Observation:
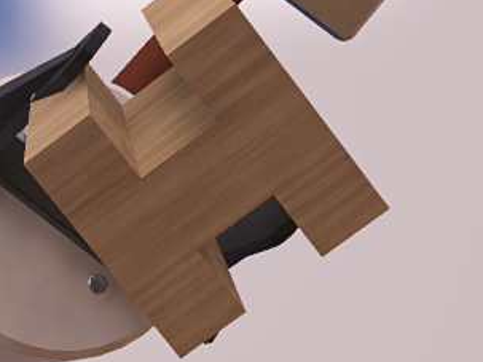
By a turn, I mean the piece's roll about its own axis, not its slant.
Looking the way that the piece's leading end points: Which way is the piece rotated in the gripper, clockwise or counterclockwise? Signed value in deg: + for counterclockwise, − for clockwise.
14
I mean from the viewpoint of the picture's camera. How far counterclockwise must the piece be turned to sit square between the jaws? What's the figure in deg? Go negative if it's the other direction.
14
